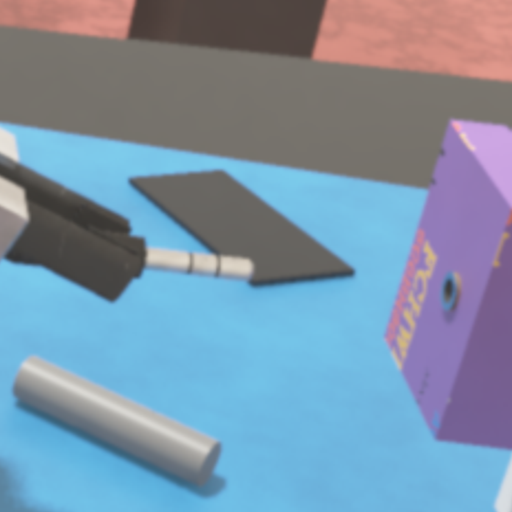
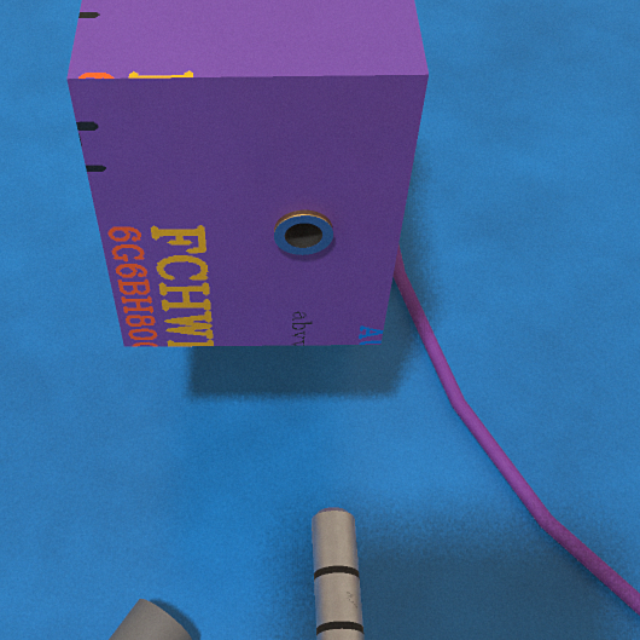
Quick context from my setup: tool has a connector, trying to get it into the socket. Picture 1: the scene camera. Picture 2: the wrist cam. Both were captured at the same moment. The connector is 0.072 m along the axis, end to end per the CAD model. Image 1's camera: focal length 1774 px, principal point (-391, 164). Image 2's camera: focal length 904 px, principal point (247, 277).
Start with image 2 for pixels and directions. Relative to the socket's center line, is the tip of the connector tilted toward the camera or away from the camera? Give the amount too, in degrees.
0.0 degrees
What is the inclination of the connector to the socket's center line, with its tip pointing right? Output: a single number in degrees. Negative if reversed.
0.0
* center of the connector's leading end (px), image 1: (250, 271)
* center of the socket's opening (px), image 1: (448, 290)
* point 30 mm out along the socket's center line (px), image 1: (337, 277)
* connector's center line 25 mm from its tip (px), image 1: (159, 260)
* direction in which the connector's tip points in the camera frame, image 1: [0.99, 0.12, -0.09]
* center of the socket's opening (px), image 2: (303, 235)
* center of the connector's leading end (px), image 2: (332, 513)
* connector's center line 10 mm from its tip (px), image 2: (336, 581)
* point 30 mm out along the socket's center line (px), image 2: (310, 374)
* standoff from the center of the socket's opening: 54.0 mm
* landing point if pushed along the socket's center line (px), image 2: (315, 236)
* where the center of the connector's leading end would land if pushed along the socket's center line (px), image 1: (450, 295)
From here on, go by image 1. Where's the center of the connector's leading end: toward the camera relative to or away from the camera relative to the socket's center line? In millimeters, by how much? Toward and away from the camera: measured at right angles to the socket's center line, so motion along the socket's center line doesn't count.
toward, 1.8 mm
